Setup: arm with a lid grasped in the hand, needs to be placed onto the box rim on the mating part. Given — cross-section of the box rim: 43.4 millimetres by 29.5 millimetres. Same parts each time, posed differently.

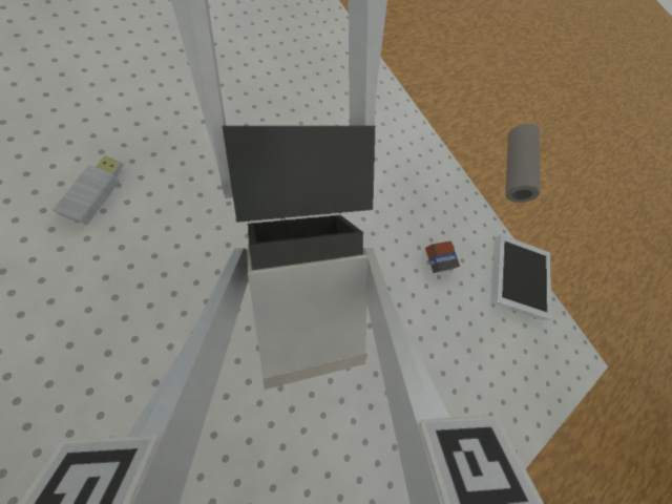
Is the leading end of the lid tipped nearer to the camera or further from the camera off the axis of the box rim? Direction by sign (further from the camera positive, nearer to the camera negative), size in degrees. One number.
0
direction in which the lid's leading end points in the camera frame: [0.01, 0.93, 0.36]

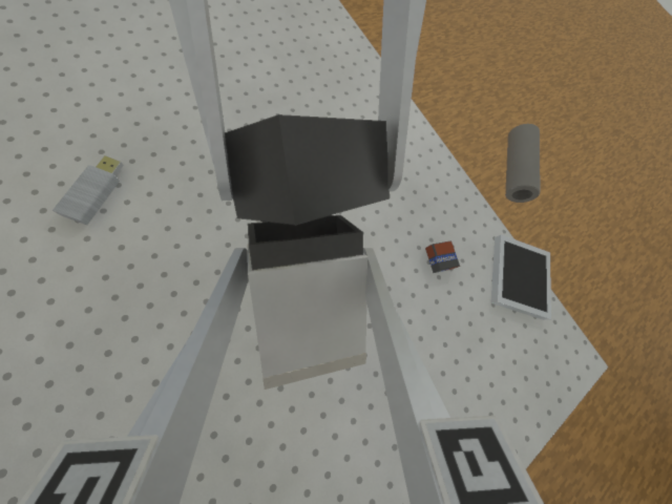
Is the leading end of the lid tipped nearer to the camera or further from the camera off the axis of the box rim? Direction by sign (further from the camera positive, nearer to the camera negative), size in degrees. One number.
-5
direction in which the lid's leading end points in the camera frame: [0.10, 0.95, 0.29]

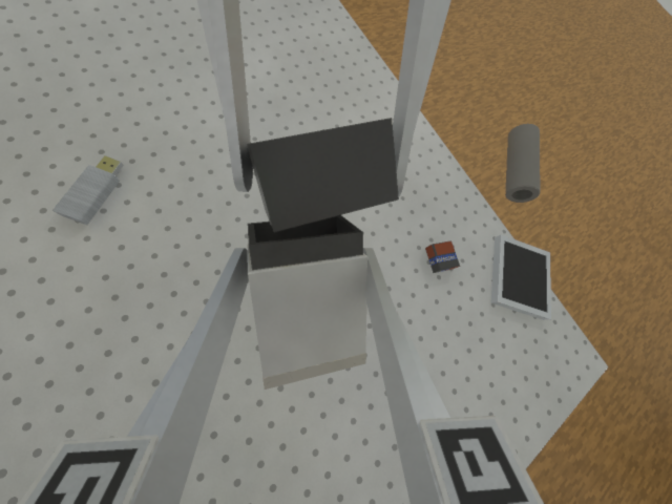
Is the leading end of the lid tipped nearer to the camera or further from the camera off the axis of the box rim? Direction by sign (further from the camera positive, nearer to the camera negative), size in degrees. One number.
+1
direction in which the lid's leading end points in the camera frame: [0.16, 0.91, 0.39]

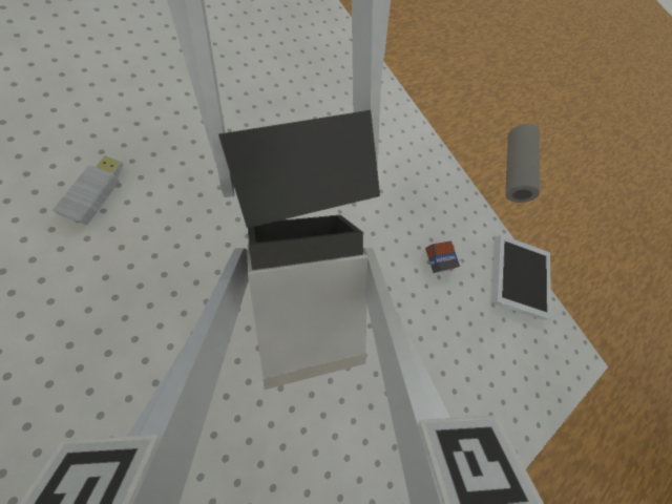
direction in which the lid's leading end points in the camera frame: [0.16, 0.91, 0.37]

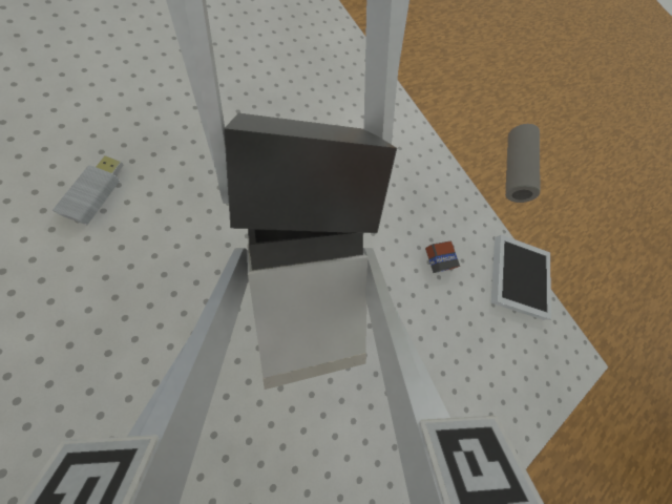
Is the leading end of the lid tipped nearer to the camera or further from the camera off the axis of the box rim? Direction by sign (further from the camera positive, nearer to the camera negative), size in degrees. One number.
+10
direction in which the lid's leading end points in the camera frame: [-0.14, 0.86, 0.50]

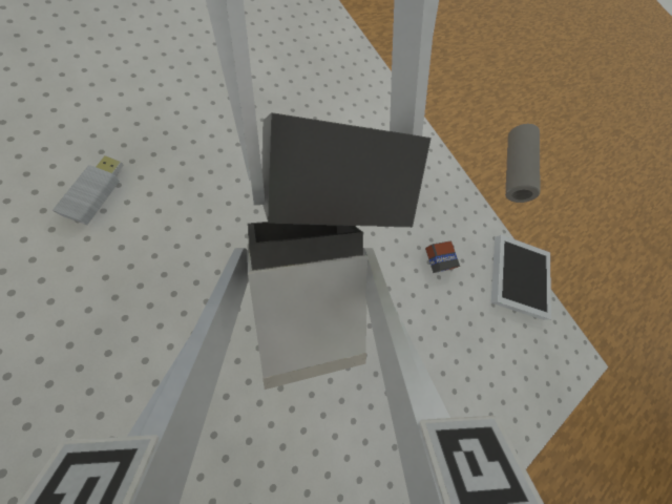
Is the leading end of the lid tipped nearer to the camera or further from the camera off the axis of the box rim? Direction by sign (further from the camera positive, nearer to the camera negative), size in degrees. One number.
-1
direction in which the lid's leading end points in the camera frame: [-0.12, 0.94, 0.33]

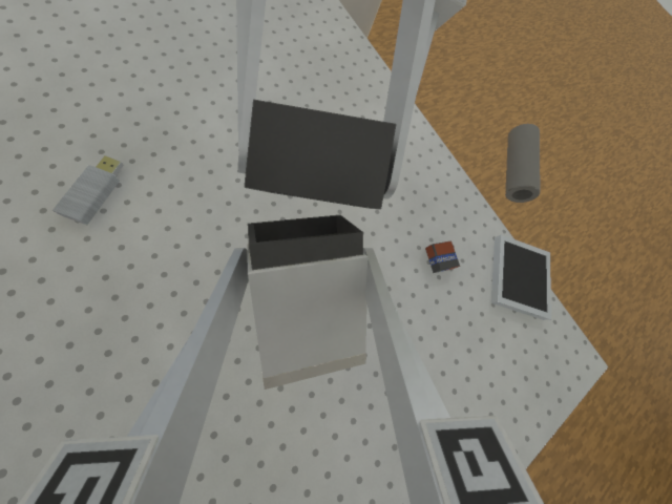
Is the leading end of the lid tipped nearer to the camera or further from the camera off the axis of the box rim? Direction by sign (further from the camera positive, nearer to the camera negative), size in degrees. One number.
-12
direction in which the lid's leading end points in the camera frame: [-0.16, 0.98, 0.15]

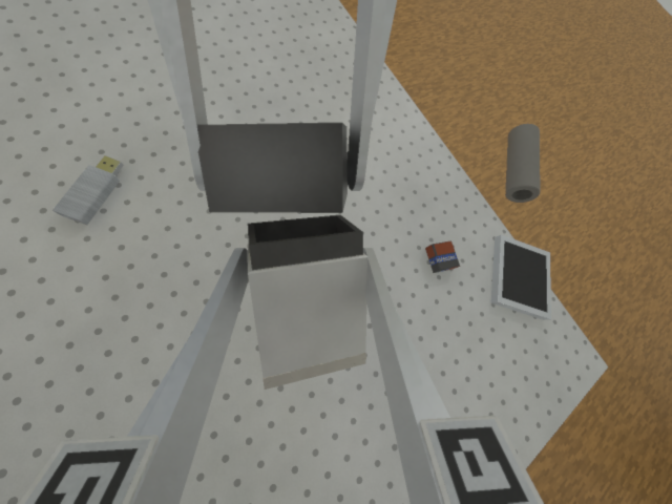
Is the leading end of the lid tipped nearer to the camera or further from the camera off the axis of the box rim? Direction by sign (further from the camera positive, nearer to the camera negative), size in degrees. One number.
0
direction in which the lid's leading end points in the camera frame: [0.01, 0.93, 0.36]
